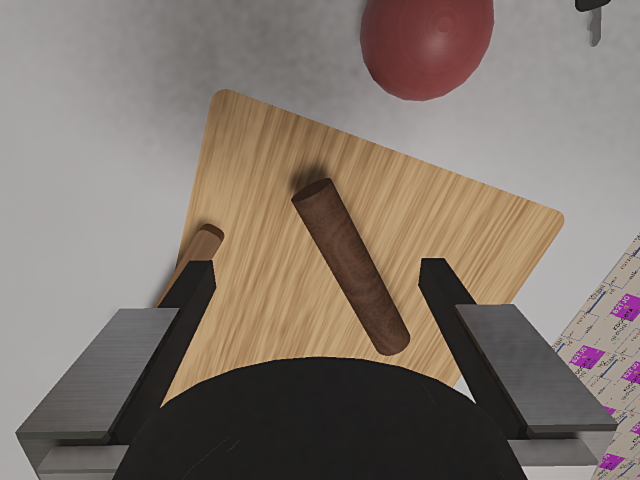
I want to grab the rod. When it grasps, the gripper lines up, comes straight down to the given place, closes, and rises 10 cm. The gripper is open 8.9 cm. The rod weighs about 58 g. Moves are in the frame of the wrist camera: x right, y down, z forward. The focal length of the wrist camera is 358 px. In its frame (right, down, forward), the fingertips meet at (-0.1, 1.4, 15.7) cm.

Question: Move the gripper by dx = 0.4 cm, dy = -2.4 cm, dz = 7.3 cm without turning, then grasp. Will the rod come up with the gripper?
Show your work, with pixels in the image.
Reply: Open fingertips: (254, 223) and (393, 222)
Their height above the table: 2.6 cm
Way in: clear.
The fingers overlap it by 0.3 cm from their tips.
They meet a corner or a slope.
That's too steep for friction to hold.
Answer: No.

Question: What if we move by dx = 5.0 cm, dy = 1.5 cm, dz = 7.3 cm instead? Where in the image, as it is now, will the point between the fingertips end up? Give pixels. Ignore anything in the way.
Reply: (396, 283)

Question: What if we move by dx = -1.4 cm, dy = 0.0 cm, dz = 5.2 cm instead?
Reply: (294, 263)

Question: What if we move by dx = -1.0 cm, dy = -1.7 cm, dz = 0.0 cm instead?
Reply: (294, 232)

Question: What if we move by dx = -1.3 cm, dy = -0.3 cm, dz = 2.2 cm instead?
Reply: (292, 261)

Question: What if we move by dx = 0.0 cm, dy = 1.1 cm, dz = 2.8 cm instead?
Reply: (317, 288)

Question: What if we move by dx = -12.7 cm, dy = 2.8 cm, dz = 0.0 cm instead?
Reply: (27, 334)

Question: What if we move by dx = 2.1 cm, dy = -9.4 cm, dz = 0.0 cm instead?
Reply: (365, 56)
